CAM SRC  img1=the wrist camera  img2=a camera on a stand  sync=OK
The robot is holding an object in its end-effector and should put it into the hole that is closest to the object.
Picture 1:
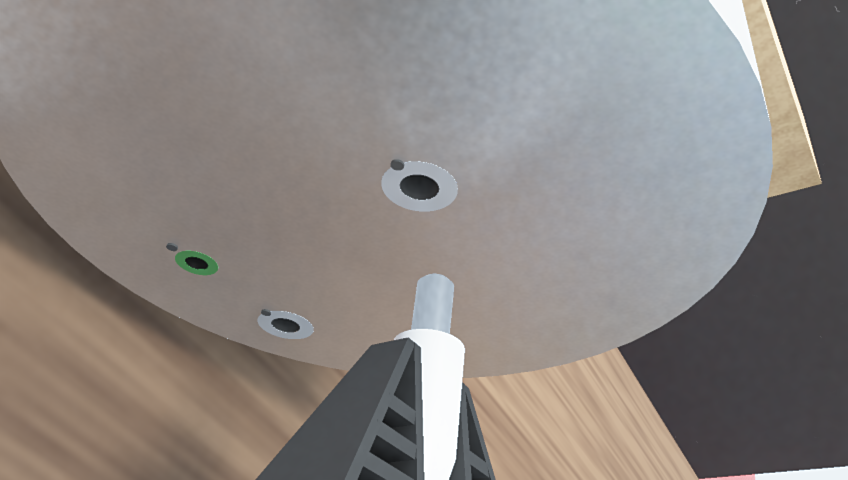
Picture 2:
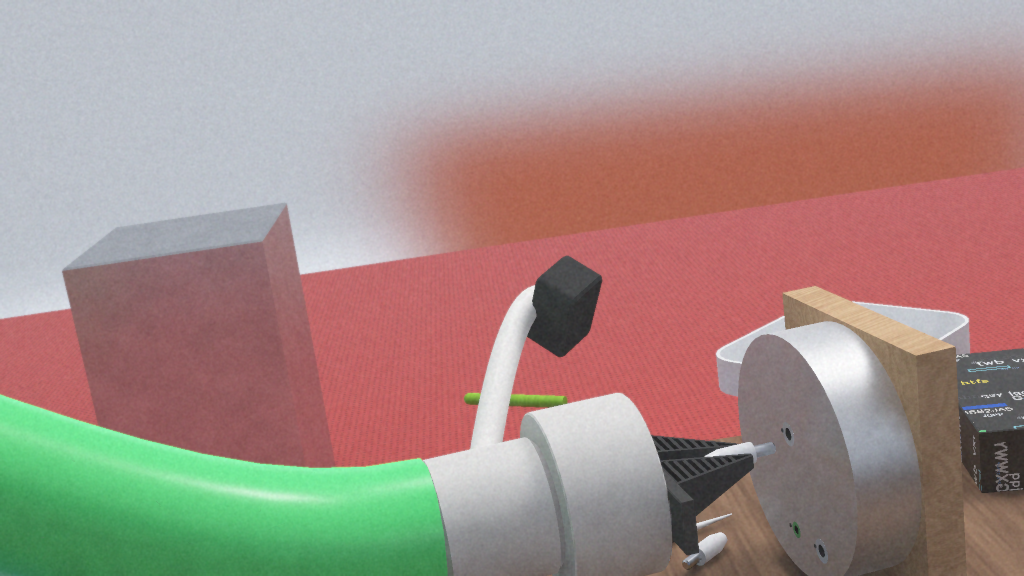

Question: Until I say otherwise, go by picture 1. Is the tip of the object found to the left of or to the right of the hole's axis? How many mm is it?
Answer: right, 4.3 mm

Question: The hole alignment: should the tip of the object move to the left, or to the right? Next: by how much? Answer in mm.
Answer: left, 4.3 mm

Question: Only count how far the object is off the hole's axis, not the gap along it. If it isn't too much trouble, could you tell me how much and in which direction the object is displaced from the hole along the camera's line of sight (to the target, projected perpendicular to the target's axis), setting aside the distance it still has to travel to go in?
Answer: 7.2 mm away from the camera

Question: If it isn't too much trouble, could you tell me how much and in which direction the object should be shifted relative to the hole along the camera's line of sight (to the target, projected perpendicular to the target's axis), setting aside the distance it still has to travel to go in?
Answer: 7.2 mm toward the camera
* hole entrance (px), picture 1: (419, 187)
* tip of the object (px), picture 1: (436, 280)
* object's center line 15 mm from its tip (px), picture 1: (425, 372)
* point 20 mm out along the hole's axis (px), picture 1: (403, 301)
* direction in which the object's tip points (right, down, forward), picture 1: [0.11, -0.81, 0.58]
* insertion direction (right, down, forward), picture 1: [0.11, -0.81, 0.58]
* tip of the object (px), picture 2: (774, 447)
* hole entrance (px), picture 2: (788, 434)
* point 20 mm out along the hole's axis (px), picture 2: (748, 443)
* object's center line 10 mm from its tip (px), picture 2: (753, 452)
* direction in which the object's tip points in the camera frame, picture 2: [0.96, -0.19, 0.21]
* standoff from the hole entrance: 11.5 mm
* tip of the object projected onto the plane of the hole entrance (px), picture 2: (796, 441)
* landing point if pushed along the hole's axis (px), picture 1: (443, 219)

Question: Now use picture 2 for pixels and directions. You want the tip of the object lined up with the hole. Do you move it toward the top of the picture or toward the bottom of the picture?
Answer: up
